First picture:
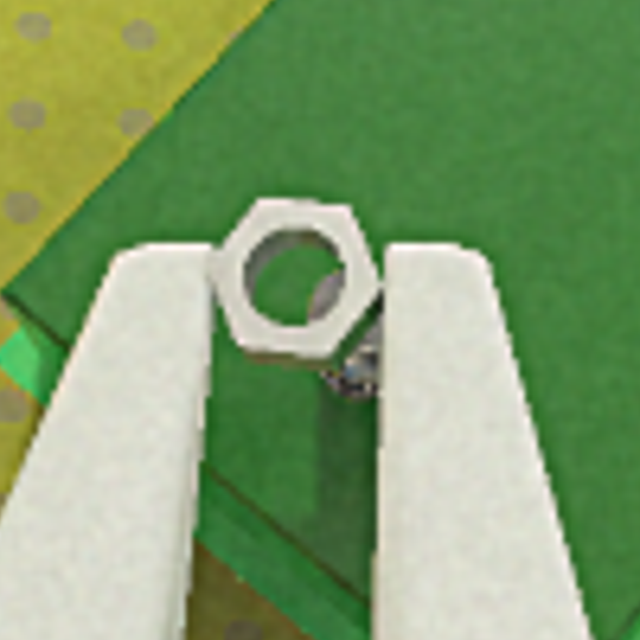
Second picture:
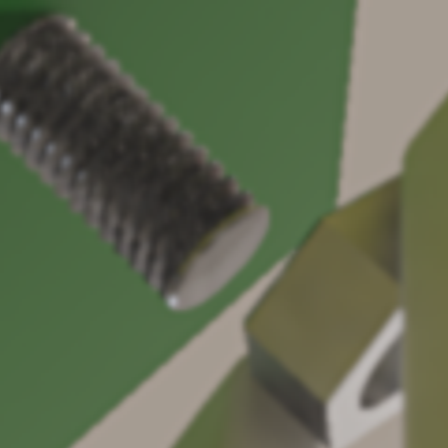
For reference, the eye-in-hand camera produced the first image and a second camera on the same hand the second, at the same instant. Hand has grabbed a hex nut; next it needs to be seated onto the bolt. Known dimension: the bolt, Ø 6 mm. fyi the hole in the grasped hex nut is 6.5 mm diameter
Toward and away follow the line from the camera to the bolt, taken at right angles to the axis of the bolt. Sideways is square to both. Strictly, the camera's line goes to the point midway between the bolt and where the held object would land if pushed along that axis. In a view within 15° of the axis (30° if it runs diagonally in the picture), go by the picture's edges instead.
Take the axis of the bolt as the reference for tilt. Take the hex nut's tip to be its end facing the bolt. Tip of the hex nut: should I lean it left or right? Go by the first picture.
Left.
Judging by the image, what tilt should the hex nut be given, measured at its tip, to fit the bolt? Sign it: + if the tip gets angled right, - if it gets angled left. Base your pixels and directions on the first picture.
-3.5°
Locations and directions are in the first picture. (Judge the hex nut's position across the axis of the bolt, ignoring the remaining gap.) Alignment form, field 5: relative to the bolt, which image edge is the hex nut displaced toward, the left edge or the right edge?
Left edge
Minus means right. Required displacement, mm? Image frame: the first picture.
-2.9 mm
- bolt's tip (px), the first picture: (352, 310)
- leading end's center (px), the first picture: (304, 295)
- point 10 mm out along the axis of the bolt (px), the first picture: (344, 267)
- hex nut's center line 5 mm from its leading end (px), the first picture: (294, 276)
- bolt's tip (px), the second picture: (222, 261)
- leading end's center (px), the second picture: (324, 270)
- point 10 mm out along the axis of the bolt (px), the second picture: (389, 423)
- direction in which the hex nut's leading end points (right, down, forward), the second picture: [-0.72, -0.58, 0.38]
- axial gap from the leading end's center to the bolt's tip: 3.8 mm
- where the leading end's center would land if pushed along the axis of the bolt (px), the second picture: (260, 210)
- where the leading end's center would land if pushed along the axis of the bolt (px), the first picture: (308, 311)
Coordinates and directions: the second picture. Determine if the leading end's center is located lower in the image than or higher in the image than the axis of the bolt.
higher
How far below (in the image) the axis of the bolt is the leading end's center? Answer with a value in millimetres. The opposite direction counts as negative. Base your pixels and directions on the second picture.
-2.7
